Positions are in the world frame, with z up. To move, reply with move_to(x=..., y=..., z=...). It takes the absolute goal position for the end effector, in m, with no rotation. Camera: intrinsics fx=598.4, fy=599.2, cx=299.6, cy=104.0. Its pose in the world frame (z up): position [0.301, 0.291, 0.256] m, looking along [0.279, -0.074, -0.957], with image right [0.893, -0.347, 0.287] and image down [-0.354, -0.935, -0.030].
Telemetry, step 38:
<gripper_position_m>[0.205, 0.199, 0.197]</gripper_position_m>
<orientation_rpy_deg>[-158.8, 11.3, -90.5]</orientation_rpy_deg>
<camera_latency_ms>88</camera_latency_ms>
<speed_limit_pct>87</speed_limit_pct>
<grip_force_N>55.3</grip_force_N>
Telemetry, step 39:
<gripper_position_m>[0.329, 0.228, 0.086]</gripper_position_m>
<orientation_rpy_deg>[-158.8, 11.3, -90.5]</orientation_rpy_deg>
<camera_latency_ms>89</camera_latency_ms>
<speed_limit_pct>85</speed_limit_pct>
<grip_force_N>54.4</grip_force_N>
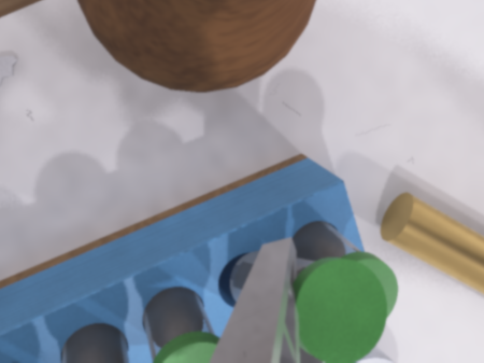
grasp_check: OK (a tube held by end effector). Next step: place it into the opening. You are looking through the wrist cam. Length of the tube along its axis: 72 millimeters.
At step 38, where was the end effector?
[0.205, 0.199, 0.197]
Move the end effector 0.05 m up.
move_to(x=0.329, y=0.228, z=0.136)
